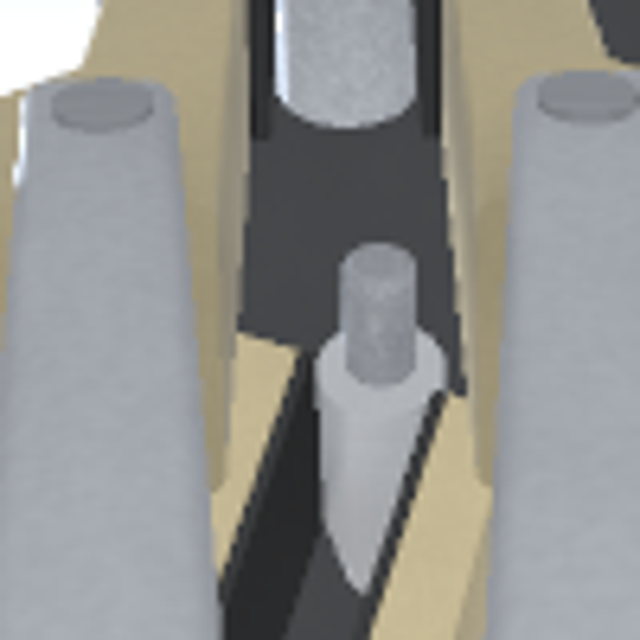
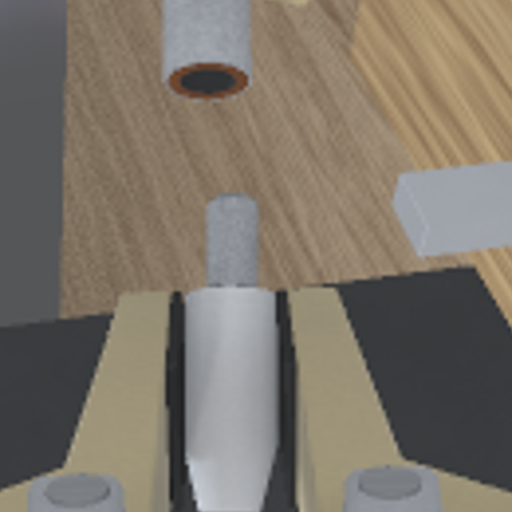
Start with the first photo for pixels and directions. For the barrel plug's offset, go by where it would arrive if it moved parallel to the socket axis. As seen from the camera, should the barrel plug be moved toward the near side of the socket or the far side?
far
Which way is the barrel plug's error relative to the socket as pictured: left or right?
Right
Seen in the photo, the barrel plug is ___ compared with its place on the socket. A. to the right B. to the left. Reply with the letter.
A
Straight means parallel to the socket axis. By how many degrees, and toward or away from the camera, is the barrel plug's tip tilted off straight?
5 degrees, toward the camera.
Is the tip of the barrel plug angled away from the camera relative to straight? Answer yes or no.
no
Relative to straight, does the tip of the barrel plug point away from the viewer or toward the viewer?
toward
